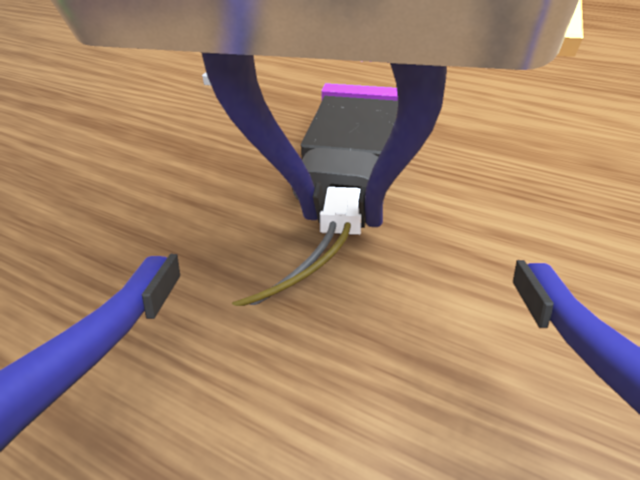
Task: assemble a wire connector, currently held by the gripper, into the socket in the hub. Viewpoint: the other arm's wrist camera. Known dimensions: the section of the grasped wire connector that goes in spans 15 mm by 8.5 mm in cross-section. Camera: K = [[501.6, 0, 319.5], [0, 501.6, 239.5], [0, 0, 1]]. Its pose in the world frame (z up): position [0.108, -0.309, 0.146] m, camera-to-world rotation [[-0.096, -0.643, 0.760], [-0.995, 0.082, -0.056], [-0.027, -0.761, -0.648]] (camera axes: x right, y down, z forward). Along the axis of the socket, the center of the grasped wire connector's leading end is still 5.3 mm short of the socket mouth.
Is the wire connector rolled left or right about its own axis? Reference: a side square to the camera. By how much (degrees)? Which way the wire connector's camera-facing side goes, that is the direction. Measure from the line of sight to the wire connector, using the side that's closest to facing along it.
6 degrees left
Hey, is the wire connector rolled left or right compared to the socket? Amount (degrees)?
0 degrees
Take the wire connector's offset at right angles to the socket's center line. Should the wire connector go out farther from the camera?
Yes
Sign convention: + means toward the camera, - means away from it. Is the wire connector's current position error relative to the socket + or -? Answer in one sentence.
The error is +.
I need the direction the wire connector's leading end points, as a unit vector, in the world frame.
[0.98, -0.21, -0.06]
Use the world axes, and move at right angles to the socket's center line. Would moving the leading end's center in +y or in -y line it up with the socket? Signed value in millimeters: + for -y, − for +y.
0.0
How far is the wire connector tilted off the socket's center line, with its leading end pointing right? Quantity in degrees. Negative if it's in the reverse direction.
-5
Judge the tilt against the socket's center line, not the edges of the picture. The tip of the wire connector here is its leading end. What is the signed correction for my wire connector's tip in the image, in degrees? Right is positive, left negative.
5°
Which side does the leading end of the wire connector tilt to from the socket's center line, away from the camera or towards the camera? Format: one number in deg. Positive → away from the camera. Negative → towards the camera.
+5
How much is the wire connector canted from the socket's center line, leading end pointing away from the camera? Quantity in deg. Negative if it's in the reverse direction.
+5
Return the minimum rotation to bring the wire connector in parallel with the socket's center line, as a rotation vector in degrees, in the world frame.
[-1, -3, -6]
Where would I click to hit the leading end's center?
(344, 196)
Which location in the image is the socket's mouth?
(346, 193)
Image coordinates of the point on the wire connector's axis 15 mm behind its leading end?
(341, 214)
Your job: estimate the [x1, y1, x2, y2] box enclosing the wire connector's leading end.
[327, 187, 361, 204]
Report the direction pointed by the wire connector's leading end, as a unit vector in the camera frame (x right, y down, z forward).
[0.11, -0.60, 0.79]
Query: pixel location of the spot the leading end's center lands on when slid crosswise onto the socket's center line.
(344, 200)
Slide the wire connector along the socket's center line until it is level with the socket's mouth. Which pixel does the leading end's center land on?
(346, 189)
